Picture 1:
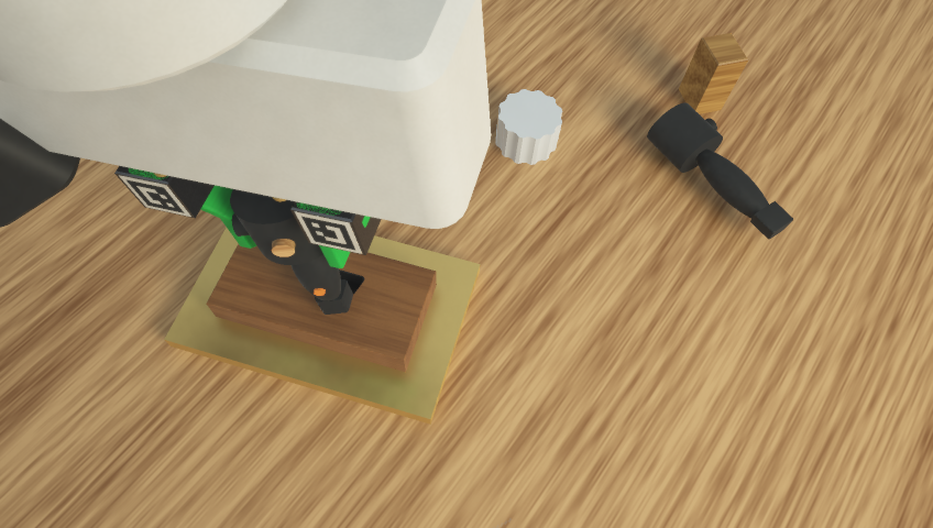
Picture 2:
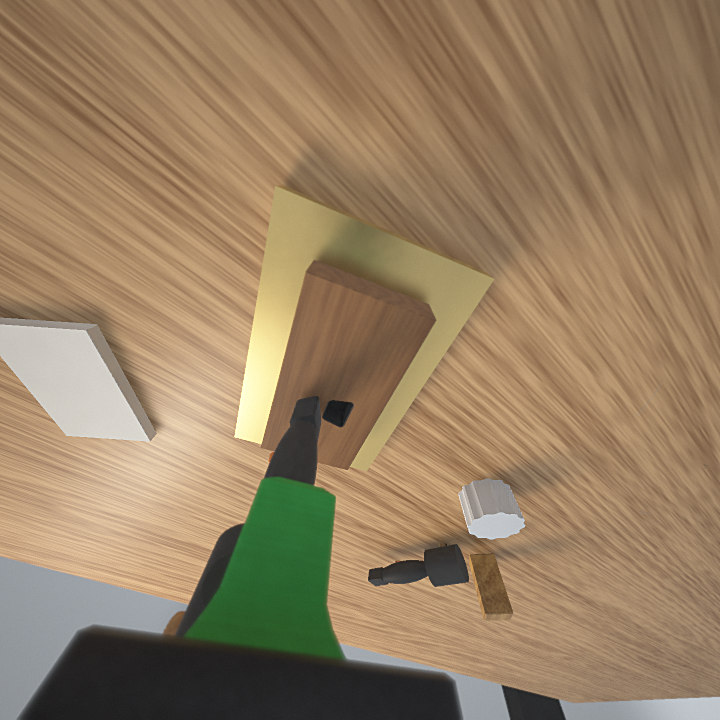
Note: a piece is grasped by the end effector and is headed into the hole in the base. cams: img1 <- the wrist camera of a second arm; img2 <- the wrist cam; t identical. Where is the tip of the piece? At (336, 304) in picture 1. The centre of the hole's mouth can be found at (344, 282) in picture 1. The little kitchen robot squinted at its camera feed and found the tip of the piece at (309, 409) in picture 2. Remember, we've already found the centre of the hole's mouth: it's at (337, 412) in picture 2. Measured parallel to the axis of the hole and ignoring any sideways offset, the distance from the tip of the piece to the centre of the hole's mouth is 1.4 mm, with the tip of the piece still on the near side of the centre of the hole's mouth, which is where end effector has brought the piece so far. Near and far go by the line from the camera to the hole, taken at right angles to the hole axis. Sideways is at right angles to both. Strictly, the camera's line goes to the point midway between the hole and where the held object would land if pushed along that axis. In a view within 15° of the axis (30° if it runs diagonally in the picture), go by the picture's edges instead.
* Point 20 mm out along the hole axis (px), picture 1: (336, 257)
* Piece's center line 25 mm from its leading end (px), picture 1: (318, 272)
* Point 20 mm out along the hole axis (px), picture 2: (330, 458)
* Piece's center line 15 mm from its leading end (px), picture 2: (301, 439)
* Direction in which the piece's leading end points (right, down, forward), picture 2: [0.00, -0.46, 0.89]
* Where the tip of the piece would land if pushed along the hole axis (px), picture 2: (309, 407)
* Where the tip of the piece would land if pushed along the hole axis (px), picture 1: (337, 305)
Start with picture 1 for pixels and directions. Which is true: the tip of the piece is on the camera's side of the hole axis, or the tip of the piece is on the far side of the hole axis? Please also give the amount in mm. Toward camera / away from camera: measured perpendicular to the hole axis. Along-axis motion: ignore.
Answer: 8.9 mm to the camera's side
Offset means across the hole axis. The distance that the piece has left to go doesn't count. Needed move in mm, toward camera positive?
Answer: -8.9 mm
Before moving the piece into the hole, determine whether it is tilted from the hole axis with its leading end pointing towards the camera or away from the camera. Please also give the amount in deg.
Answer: 3.8° towards
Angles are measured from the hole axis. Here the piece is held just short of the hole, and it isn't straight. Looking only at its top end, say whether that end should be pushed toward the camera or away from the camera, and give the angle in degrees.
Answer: Toward the camera, 3.8°
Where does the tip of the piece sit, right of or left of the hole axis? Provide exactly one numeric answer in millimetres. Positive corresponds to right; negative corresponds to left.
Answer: -5.3
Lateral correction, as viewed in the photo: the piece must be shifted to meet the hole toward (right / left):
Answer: Right
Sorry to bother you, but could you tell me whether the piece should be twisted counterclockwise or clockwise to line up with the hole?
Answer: Clockwise
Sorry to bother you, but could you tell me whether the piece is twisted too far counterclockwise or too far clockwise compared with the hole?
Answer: Counterclockwise
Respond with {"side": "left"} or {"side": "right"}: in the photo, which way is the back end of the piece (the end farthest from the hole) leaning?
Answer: {"side": "left"}
